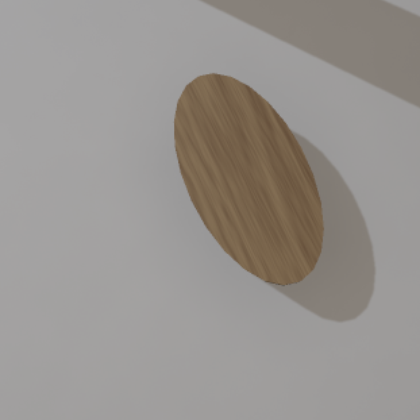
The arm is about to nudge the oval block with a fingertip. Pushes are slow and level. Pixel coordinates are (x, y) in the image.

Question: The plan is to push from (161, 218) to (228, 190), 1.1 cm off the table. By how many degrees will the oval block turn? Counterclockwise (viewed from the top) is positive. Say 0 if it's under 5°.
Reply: 0
